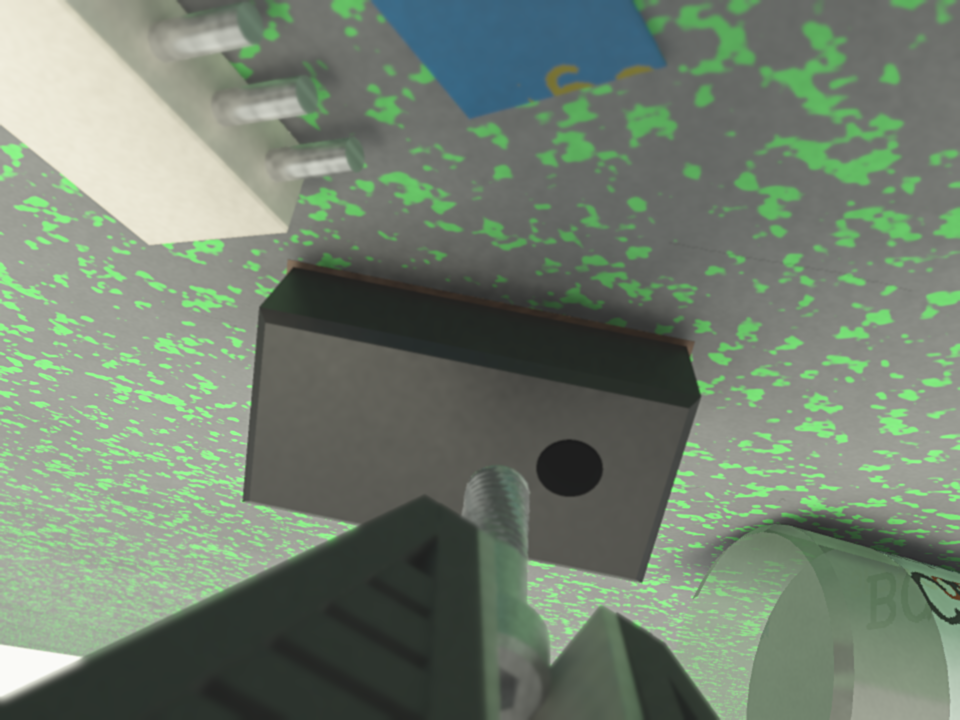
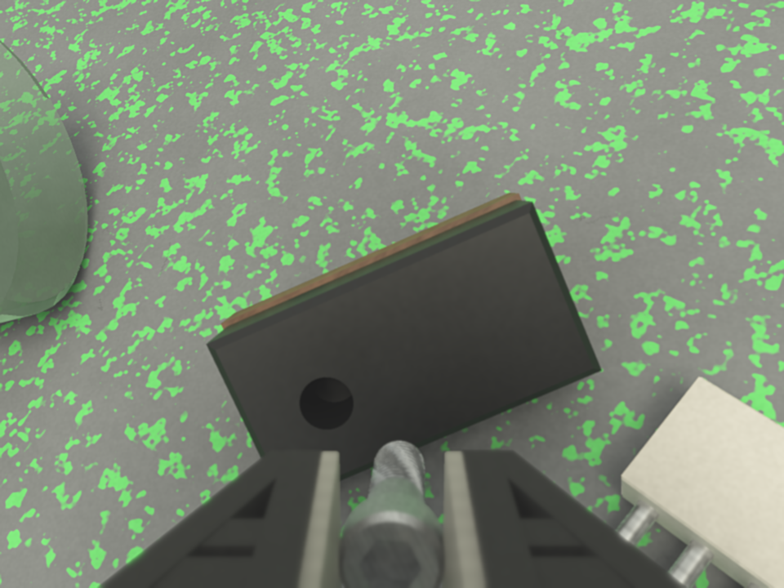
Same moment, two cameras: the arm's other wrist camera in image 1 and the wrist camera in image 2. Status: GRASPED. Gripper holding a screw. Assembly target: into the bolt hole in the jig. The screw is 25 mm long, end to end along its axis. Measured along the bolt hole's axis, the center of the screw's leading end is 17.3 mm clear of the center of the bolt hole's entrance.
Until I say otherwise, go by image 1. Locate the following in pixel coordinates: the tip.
(497, 490)
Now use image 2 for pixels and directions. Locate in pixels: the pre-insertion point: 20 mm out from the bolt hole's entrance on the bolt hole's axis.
(311, 453)
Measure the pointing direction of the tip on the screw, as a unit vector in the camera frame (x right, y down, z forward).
[0.04, -0.13, 0.99]
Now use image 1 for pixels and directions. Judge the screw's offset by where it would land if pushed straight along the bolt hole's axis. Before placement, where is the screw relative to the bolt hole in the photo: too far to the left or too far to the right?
It's too far to the left.
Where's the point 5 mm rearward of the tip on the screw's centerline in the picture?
(495, 522)
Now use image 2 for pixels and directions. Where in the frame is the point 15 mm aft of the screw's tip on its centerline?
(394, 518)
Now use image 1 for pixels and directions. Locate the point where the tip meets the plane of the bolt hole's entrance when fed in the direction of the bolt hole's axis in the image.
(508, 406)
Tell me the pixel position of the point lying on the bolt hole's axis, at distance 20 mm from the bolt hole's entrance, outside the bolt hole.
(569, 578)
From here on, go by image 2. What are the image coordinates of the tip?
(399, 464)
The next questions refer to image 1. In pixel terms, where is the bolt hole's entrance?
(569, 468)
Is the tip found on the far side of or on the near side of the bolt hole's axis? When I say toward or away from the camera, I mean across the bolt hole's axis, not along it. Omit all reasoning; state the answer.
Near side
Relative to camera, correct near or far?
Far
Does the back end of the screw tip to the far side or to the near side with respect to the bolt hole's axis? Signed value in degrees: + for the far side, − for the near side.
1
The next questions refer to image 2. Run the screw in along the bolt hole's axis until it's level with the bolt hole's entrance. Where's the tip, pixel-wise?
(398, 419)
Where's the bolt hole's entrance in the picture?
(326, 403)
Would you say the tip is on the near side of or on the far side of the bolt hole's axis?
Far side
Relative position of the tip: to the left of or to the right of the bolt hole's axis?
Right
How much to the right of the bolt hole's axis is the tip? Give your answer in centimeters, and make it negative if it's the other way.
1.02
